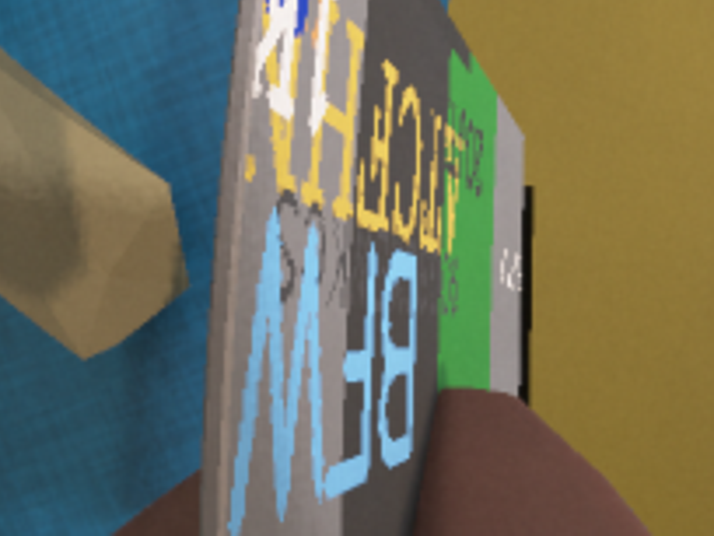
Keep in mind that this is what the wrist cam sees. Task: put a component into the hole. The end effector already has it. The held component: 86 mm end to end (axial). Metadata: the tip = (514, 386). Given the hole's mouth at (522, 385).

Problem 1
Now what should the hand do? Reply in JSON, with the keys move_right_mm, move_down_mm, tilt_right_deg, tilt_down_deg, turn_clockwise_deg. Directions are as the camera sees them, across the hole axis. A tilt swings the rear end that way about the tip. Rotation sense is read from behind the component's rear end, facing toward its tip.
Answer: {"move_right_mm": -2.3, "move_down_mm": 1.8, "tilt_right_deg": 1, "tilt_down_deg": 0, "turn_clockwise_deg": 0}
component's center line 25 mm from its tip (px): (480, 402)
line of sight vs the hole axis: 6°
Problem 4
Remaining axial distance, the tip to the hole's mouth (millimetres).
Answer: Unclear from nearly end-on: probably 22 to 39 mm. A look from the side would settle it.
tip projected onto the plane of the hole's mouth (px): (540, 372)
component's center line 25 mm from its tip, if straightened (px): (484, 402)
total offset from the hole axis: 2.9 mm
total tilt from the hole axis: 1°
